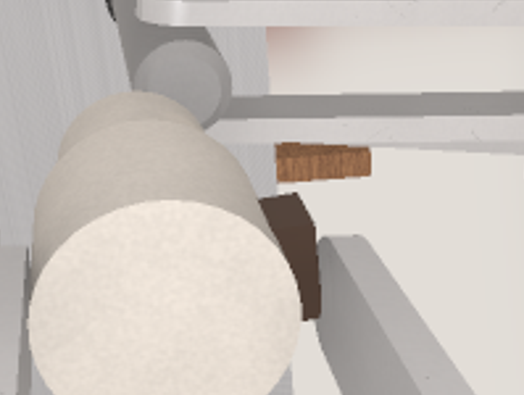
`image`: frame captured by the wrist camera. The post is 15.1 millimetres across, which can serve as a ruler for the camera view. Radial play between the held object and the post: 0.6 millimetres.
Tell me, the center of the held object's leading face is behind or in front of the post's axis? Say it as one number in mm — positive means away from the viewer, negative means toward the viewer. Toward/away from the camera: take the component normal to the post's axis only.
+7.8

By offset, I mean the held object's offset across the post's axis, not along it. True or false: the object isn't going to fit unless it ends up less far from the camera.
True

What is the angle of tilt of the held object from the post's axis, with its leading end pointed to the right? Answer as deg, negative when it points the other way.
0

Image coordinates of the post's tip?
(184, 93)

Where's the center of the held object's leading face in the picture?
(134, 164)

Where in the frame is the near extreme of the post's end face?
(175, 58)

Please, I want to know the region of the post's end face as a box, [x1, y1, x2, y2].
[147, 57, 221, 128]

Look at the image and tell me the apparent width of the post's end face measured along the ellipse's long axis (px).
75

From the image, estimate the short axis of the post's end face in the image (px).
70

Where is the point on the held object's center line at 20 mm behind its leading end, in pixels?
(144, 218)

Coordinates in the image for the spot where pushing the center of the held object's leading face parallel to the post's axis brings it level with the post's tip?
(132, 158)

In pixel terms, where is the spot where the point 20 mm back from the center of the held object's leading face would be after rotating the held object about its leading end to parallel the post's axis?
(144, 218)
